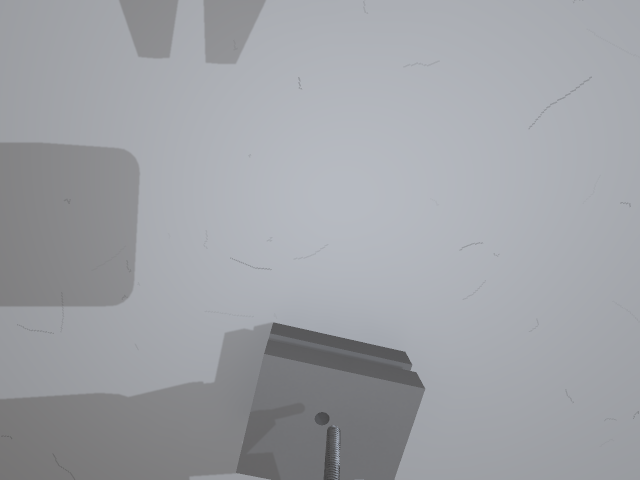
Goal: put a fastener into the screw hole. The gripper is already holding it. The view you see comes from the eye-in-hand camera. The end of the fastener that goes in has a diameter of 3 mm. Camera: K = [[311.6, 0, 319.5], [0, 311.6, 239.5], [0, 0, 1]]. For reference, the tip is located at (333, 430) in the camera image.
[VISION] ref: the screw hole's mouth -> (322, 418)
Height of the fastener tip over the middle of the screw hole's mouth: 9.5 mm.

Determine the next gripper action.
Tilt the fastener's back end 5.8° right, pivoting on its tip. Move the fastener 2.6 mm left and 4.9 mm away from the camera. Then guide it straight in.
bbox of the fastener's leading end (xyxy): [326, 424, 340, 436]
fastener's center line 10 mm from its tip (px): (331, 474)
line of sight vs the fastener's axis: 43.8°
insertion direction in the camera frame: [-0.02, -0.18, 0.98]
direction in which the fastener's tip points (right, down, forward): [0.08, -0.21, 0.97]
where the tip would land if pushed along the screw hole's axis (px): (331, 400)
